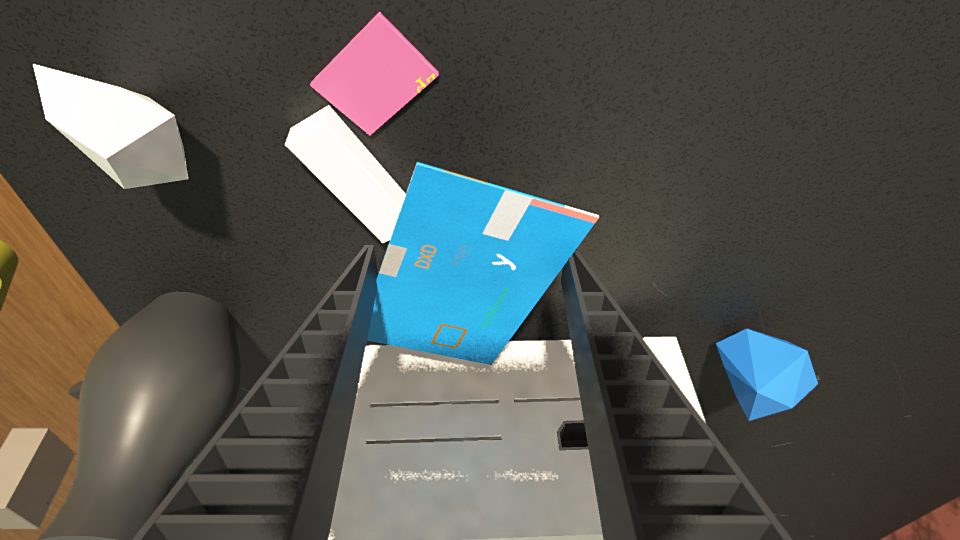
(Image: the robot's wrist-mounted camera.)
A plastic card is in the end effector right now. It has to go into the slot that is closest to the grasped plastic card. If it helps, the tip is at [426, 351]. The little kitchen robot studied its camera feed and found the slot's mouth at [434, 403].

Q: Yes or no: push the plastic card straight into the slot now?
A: No. Swing the plastic card's rear end 19.6 degrees left and 5.2 degrees farther from the camera, pivoting on its tip. Twist it 2.0 degrees counterclockwise, as seen from its rear end. Shift the plastic card 1.0 mm right and 5.1 mm closer to the camera. Then slide it straight in.
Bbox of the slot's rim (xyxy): [372, 399, 496, 406]
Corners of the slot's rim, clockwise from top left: [373, 403], [496, 399], [496, 402], [372, 406]
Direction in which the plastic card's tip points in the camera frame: [-0.35, 0.61, 0.71]
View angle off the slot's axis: 29.5 degrees
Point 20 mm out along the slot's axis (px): [431, 377]
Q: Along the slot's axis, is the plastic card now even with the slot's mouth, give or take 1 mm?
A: No
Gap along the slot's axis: 31.2 mm
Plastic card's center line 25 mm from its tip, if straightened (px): [420, 310]
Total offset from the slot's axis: 5.2 mm
